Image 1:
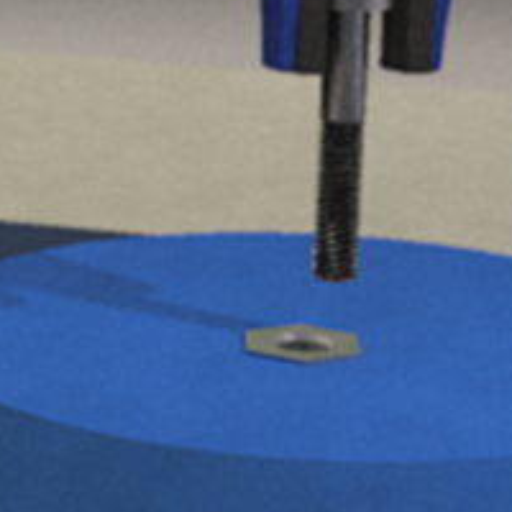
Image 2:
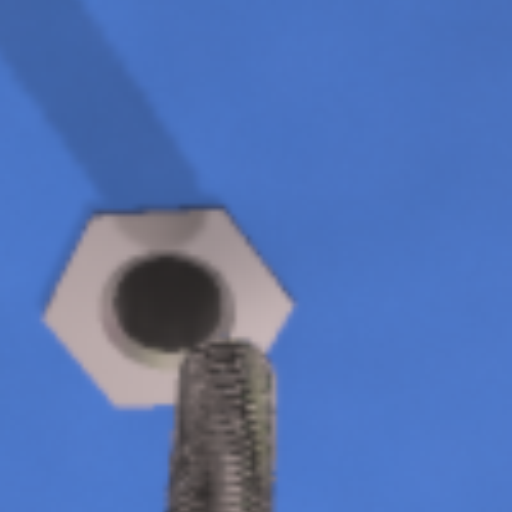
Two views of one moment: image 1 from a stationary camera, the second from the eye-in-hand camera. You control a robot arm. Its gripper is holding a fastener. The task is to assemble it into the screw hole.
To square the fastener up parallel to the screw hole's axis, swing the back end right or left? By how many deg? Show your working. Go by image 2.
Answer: Leading end at (227, 376)
10 mm back along its center line: (223, 444)
If it were straight, that would be at (223, 444)
The difference has a component of 0.0 px right
At about 13.25 px/mm, that's 0.0 / 13.25 = 0.0 mm
Its back end leans asin(0.0 / 10) = 0° that way
Answer: 0 deg

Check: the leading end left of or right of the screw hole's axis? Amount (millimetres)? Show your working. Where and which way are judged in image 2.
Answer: Leading end at (227, 376), screw hole at (167, 311)
Gap along the axis ≈ 10.5 mm
Pushed straight in, it lands at (230, 313)
Its miss has a component of 63.6 px right
Scale that way ≈ 11.7 px/mm
Offset = 63.6 / 11.7 = 5.4 mm
Answer: 5.4 mm right

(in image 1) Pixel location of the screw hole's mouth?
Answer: (302, 341)

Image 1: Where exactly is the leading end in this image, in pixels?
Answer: (334, 278)

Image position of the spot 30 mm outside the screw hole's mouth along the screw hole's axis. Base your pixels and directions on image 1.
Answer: (310, 165)

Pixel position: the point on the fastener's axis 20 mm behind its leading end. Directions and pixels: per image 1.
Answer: (340, 160)

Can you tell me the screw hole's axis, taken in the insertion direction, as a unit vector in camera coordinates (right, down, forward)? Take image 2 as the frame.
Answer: [0.04, -0.59, 0.81]

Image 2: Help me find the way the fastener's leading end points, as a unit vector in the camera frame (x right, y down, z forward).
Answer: [0.04, -0.59, 0.81]

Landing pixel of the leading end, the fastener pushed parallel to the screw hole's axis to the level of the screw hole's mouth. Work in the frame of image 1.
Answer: (331, 339)
